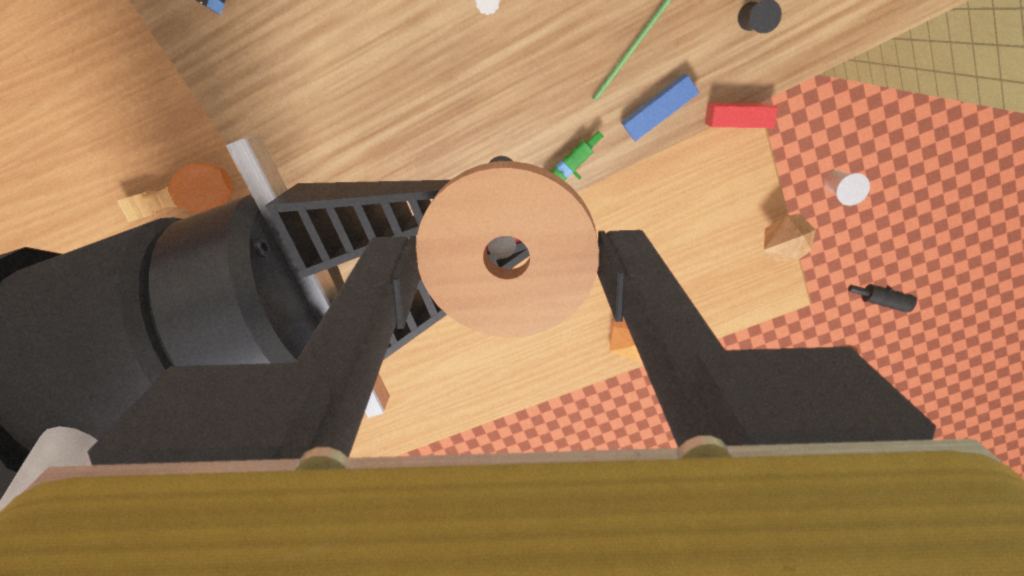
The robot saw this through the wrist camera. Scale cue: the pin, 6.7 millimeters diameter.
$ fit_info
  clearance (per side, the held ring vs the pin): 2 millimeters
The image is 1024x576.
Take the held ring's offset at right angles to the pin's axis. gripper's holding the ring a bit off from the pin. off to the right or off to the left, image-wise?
to the right
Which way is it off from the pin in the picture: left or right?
Right
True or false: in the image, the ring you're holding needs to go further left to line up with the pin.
True
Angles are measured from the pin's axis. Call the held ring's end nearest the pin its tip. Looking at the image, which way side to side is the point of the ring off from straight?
Right
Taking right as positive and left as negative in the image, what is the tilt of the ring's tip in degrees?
5°
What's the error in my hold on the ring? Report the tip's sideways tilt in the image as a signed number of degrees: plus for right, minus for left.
5°
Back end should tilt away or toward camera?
toward
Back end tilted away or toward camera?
away
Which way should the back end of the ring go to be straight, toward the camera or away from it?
Toward the camera, by 3°.
